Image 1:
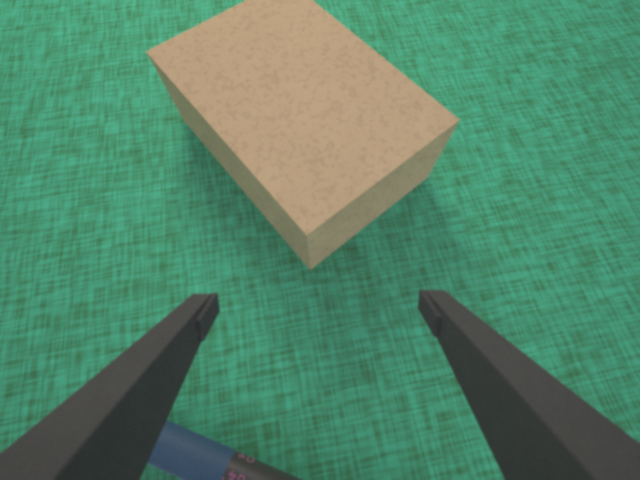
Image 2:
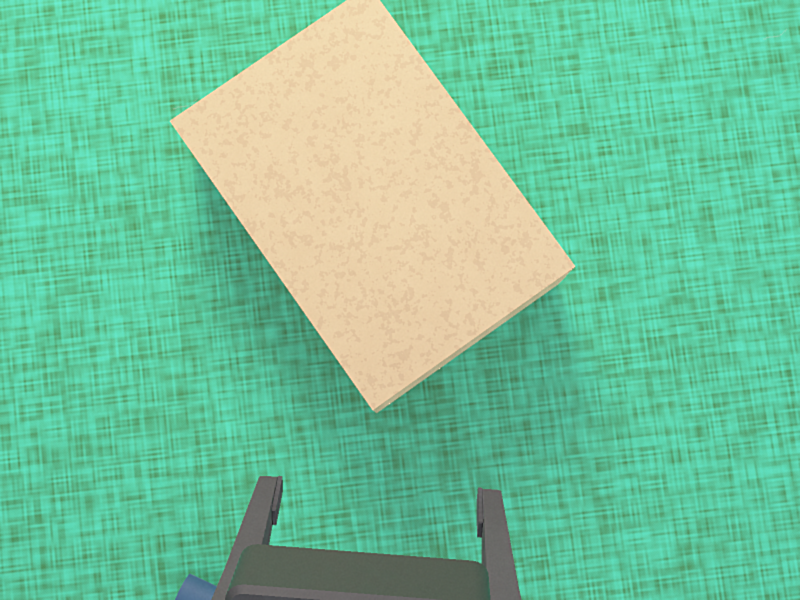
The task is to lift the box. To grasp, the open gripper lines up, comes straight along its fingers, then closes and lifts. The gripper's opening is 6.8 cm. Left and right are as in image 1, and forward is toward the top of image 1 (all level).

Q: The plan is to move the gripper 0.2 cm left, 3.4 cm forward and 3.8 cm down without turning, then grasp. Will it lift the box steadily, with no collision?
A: No

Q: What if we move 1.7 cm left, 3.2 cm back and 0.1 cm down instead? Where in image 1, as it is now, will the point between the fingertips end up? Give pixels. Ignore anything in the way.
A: (264, 402)

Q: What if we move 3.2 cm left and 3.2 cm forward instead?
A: (233, 214)

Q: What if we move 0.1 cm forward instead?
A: (318, 297)

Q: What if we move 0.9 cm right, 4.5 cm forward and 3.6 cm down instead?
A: (336, 223)
